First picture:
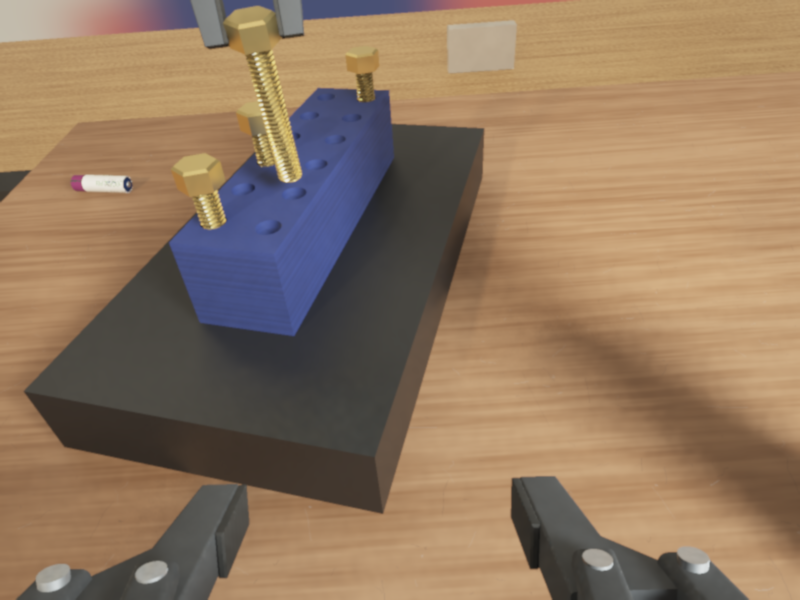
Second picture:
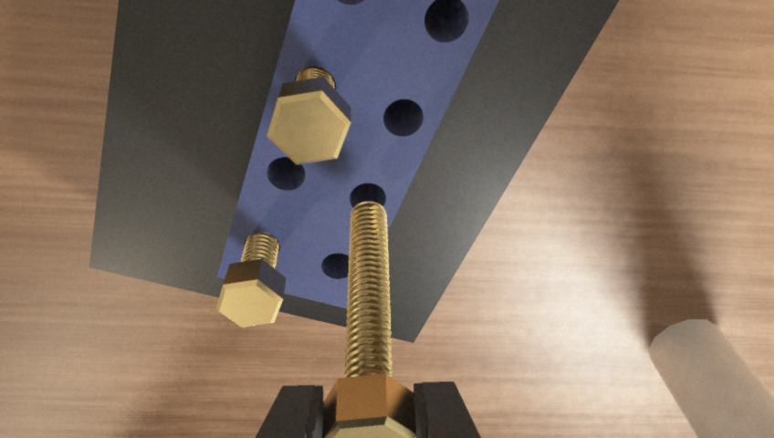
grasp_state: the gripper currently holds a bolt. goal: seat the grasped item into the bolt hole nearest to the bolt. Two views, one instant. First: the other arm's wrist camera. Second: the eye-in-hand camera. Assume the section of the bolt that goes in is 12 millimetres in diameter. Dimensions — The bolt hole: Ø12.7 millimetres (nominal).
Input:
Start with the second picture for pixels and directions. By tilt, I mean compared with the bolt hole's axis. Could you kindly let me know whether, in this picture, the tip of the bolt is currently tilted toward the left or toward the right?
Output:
The tip is tilted toward the right.
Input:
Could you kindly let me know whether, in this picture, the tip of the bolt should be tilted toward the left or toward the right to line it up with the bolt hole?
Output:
The tip should be tilted toward the left.
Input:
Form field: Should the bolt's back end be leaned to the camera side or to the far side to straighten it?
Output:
The back end should be leaned 6.7° to the camera side.
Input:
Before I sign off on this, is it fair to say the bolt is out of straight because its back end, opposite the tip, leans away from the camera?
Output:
Yes
